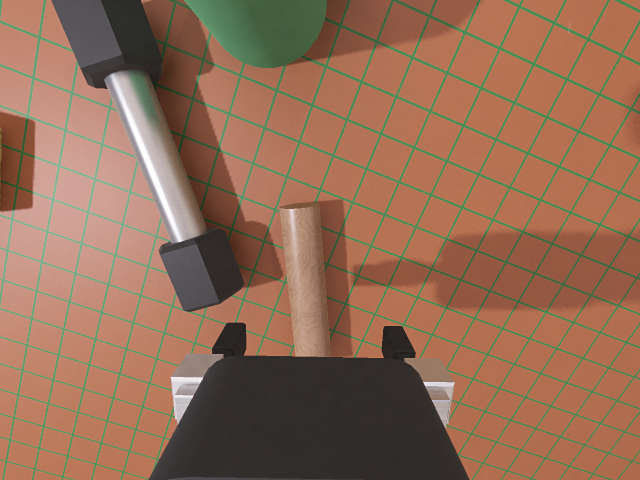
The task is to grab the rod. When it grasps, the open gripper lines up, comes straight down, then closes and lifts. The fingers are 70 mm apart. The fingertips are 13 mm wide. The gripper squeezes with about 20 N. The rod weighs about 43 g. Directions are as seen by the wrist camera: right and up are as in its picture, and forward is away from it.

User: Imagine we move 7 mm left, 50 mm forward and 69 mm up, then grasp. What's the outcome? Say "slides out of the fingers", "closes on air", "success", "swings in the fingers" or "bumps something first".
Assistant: success

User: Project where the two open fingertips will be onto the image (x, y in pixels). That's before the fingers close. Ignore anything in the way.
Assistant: [254, 211] and [357, 214]

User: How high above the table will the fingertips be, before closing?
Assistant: 13 mm

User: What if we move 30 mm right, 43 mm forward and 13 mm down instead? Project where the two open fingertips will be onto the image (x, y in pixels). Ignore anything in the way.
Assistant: [308, 335] and [414, 337]

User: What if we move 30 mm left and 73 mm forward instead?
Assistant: [230, 305] and [323, 307]

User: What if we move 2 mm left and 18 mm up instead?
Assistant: [243, 300] and [378, 303]

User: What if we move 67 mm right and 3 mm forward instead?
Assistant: [375, 334] and [508, 337]

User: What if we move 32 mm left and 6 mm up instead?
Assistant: [184, 324] and [320, 327]

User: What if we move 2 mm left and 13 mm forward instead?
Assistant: [249, 329] and [374, 331]

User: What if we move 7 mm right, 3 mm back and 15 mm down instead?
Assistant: [258, 367] and [397, 370]

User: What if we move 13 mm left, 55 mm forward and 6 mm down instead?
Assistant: [246, 320] and [347, 322]
